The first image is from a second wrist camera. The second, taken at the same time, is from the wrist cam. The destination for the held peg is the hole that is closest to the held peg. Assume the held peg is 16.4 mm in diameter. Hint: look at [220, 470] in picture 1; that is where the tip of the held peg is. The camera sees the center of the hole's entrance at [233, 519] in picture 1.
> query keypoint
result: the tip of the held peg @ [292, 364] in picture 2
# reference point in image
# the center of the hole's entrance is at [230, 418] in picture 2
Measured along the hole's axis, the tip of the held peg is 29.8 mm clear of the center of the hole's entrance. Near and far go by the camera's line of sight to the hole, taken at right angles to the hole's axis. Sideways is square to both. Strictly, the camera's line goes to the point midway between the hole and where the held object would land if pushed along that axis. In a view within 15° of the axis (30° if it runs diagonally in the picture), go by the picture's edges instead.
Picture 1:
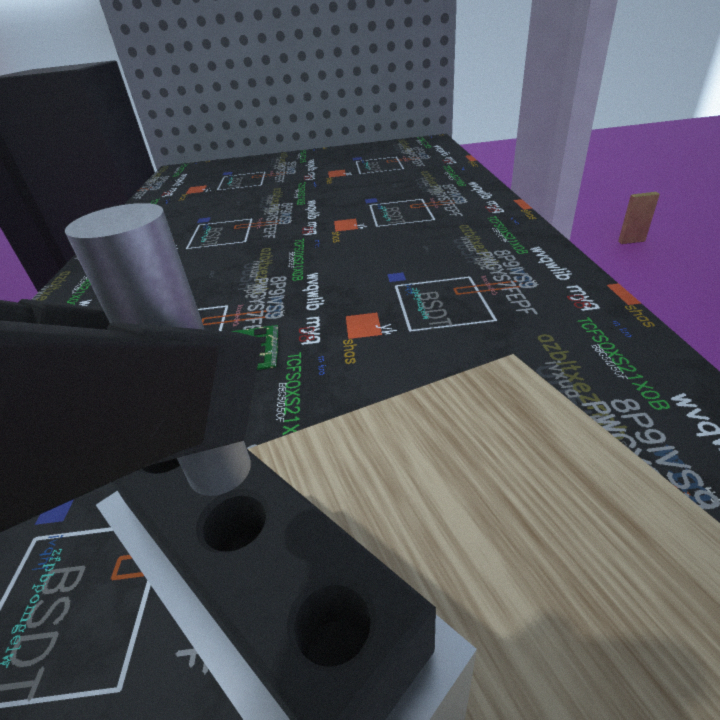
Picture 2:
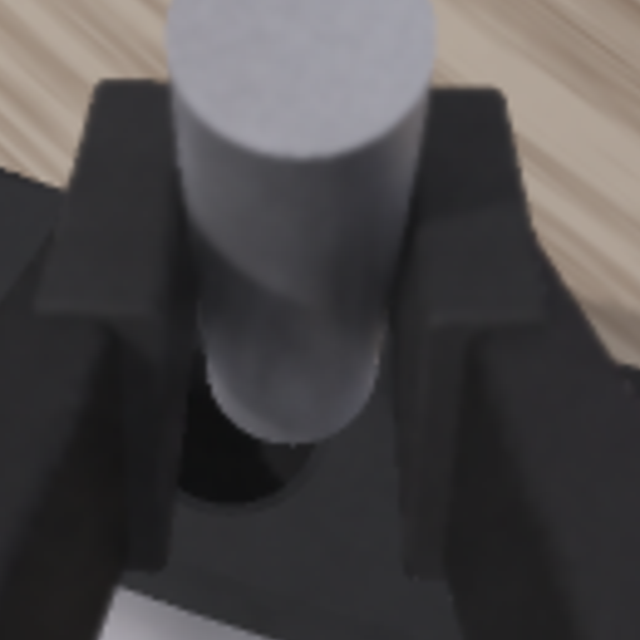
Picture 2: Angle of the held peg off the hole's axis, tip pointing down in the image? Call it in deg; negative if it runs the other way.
0
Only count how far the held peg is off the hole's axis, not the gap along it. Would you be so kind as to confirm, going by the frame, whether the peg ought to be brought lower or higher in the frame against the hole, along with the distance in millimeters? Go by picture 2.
Higher, 2.4 mm
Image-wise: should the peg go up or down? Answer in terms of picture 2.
Up
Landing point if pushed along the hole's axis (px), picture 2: [289, 438]
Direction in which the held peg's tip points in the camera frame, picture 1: [0.09, 0.79, 0.61]
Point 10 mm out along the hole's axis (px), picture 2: [228, 395]
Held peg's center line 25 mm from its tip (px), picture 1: [191, 401]
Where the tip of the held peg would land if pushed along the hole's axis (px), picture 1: [246, 532]
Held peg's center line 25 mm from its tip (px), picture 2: [294, 279]
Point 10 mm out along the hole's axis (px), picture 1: [224, 500]
